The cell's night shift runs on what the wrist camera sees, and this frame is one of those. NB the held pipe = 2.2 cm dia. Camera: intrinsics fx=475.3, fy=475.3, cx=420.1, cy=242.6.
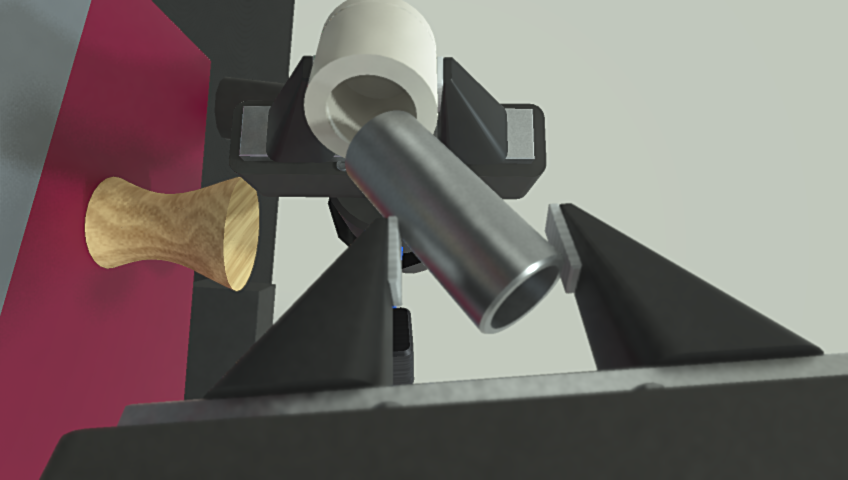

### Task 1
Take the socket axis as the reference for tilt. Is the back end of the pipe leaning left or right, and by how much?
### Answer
Right, 35°
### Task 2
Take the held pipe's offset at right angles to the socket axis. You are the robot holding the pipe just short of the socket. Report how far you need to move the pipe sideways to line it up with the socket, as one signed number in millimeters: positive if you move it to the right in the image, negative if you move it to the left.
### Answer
-4 mm
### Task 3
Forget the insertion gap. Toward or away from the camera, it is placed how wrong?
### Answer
Too far away from the camera
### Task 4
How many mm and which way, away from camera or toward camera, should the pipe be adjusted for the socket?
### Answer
4 mm toward the camera.
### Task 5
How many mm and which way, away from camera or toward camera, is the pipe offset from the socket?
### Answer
4 mm away from the camera.
